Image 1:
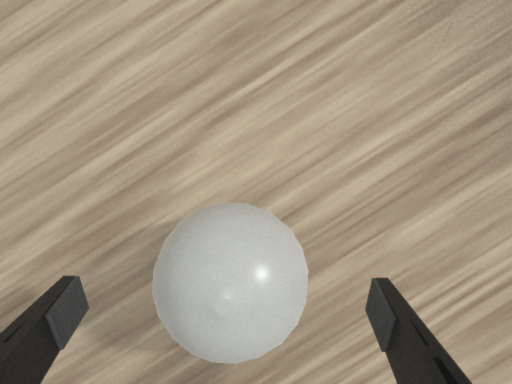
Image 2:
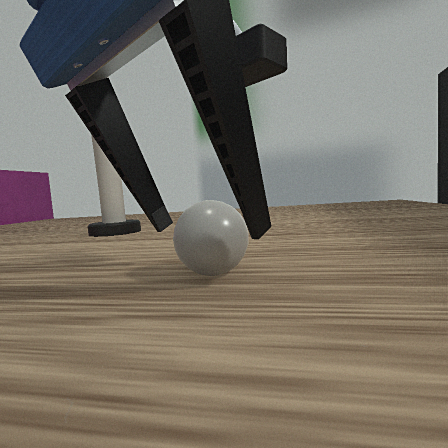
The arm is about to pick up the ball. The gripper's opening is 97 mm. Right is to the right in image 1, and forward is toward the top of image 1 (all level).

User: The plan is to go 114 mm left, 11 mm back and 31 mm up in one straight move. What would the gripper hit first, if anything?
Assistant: The ball
